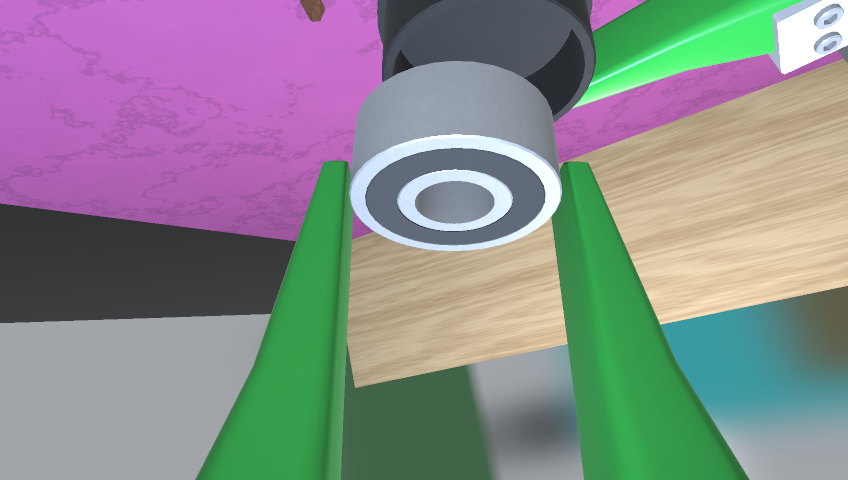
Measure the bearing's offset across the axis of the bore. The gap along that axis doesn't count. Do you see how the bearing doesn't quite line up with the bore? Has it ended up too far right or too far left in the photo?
It's ended up too far left.
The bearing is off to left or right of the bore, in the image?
Left
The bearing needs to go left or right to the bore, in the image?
Right
